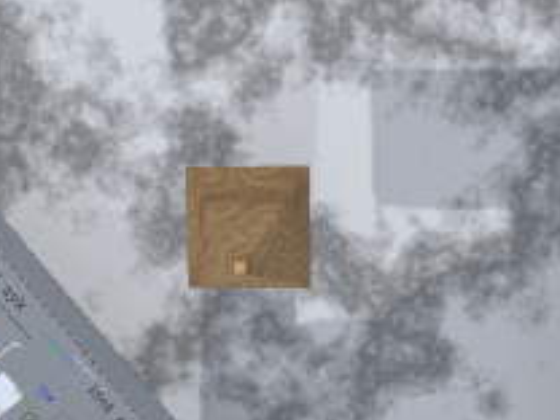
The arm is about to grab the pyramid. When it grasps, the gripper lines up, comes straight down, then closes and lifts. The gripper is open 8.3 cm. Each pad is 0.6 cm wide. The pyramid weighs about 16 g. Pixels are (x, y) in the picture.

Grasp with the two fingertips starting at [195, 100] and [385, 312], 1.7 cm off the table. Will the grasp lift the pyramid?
No.
